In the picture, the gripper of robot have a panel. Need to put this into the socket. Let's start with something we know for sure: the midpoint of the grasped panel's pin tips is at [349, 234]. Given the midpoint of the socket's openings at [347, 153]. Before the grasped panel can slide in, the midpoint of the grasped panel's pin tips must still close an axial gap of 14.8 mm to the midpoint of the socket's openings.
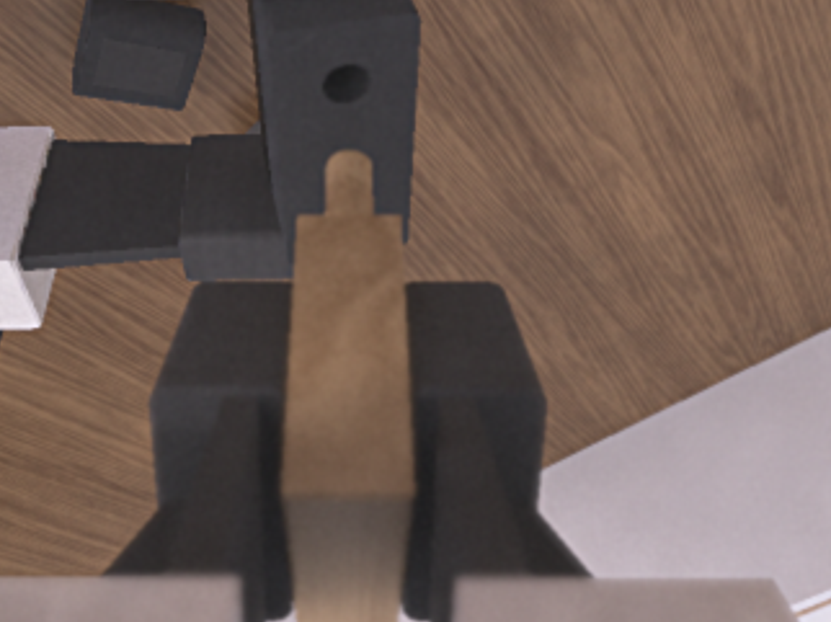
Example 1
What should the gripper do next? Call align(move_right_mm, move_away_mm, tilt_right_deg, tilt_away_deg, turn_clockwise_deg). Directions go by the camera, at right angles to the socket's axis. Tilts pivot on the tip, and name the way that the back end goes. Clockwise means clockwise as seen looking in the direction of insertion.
align(2.8, 1.8, 12, 3, -1)
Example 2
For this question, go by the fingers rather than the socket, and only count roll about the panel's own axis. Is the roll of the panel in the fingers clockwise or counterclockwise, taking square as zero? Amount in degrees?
0 degrees
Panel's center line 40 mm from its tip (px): [347, 568]
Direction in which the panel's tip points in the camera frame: [0.00, -0.74, 0.67]
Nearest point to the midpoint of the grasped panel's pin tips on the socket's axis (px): [374, 236]
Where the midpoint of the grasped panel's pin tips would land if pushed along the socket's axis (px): [324, 150]
